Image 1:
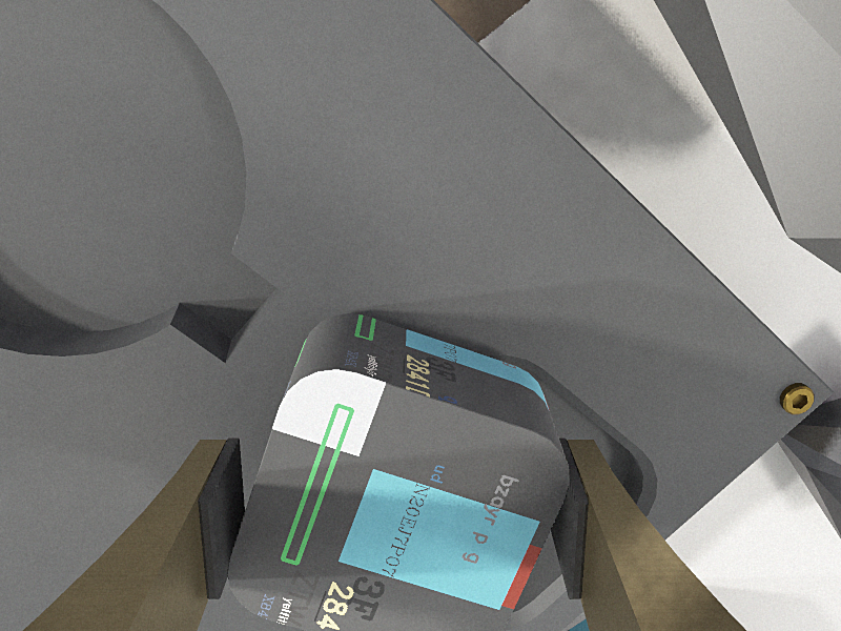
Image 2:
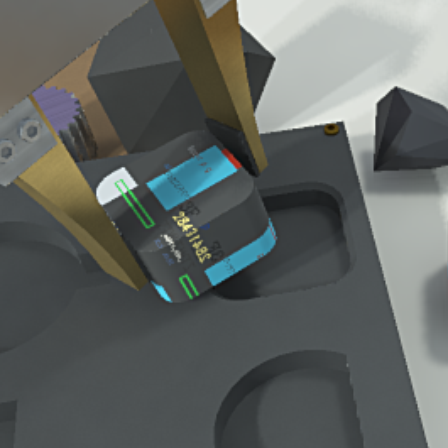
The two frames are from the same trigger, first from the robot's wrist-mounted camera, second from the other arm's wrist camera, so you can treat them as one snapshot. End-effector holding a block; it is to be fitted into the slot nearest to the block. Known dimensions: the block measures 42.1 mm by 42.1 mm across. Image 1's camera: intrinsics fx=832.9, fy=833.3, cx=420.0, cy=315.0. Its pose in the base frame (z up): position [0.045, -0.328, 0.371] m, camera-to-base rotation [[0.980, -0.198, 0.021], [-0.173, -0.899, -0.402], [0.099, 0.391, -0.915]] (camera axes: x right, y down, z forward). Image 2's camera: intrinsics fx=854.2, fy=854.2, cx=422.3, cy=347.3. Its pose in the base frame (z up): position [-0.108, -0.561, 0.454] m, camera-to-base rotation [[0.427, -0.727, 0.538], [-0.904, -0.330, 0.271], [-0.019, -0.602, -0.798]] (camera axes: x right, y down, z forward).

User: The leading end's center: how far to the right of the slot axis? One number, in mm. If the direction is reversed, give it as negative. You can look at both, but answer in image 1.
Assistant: -14.5
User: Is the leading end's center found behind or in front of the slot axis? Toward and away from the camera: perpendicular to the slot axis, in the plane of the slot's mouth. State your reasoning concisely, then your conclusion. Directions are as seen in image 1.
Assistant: Image 1: leading end at (399, 449), slot at (495, 504)
Image 2: leading end at (201, 240), slot at (276, 237)
Let g be the gap along the axis, d the offset away from image 1's camera, and s the offset to the right in image 1
s ≈ -14.5 mm
In image 1 it looks -13.3 mm out along the axis: 0.61 g + 0.79 d + 0.06 s = -13.3
In image 2 it looks 4.1 mm out along the axis: 0.71 g - 0.44 d + 0.55 s = 4.1
Solving: g = 4.9 mm, d = -19.5 mm
Final answer: In front
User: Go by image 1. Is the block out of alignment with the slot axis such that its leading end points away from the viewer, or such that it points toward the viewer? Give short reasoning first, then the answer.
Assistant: Leading end at (399, 449)
20 mm back along its center line: (395, 513)
If it were straight, that would be at (409, 522)
The difference has a component of 11.2 px toward the viewer
At about 5.54 px/mm, that's 11.2 / 5.54 = 2.0 mm
Its back end leans asin(2.0 / 20) = 6° that way, so its leading end points away from the viewer
Final answer: Away
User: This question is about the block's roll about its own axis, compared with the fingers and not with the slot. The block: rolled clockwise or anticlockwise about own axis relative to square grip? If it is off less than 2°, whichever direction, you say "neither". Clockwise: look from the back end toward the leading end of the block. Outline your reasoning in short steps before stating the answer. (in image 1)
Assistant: Across its leading end, its midline runs from (280, 412) to (513, 486)
Square in the fingers, that would run from (275, 449) to (522, 449)
So it's rolled about 20° clockwise
Final answer: Clockwise
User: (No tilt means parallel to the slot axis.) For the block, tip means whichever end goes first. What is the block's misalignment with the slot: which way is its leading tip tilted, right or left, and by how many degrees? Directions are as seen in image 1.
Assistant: Right, 5 degrees
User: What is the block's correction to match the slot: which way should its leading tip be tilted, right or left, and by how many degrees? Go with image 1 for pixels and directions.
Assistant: Left, 5 degrees
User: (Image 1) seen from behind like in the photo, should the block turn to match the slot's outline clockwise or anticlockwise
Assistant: clockwise
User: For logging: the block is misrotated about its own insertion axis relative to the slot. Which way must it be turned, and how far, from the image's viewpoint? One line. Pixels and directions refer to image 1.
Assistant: clockwise 22 degrees
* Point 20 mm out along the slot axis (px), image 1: (517, 577)
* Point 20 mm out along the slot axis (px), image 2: (266, 194)
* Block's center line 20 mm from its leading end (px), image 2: (178, 197)
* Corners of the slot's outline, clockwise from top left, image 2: (202, 202), (333, 181), (355, 276), (211, 301)
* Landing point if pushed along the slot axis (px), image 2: (204, 250)
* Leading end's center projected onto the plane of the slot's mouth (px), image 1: (397, 434)
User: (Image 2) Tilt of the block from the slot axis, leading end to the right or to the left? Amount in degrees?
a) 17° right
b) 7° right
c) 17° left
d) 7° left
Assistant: b
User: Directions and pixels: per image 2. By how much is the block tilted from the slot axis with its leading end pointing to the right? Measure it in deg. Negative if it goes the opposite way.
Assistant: 7
